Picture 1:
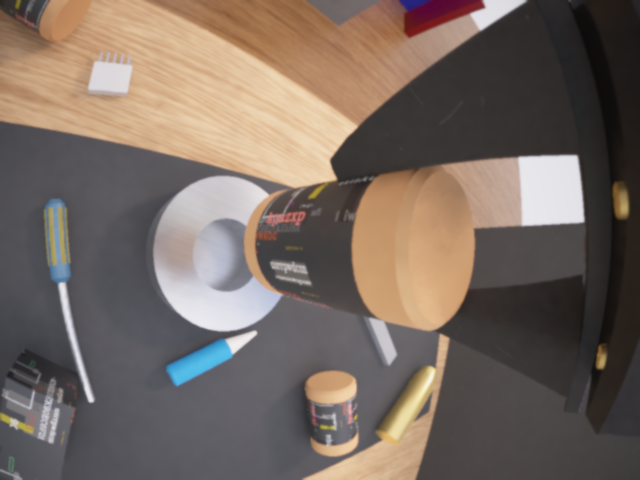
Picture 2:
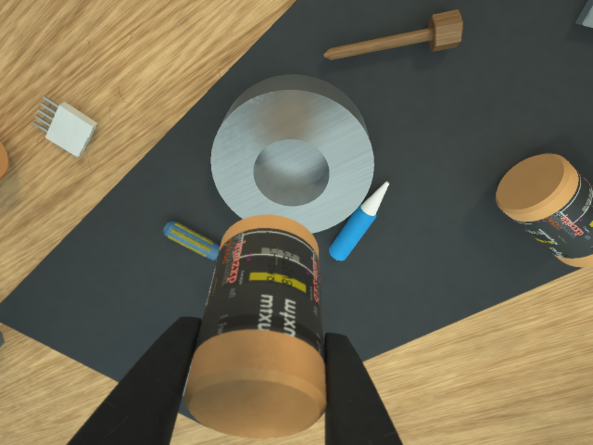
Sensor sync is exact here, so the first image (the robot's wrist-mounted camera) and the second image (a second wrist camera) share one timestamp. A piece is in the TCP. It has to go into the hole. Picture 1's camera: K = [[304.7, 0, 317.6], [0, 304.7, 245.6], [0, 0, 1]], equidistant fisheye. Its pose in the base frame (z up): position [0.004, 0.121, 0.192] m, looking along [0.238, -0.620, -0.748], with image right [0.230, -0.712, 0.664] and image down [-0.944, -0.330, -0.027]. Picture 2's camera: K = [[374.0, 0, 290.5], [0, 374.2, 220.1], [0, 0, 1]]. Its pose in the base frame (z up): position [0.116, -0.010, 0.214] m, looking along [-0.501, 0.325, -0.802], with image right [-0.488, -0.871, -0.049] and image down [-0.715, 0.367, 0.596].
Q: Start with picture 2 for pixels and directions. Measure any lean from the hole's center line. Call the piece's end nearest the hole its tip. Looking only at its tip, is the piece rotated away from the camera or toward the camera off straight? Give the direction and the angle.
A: Toward the camera, 3°
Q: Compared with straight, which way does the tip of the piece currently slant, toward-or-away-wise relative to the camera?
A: Toward the camera
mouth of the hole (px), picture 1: (227, 255)
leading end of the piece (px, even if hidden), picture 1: (288, 242)
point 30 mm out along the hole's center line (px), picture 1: (252, 255)
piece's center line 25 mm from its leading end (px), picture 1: (330, 243)
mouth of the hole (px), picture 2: (291, 174)
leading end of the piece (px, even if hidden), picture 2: (269, 249)
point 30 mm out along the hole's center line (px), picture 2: (288, 204)
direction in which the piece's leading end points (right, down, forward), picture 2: [0.02, -0.63, 0.77]
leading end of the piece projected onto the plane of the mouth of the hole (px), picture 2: (280, 173)
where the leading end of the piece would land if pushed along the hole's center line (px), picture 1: (222, 246)
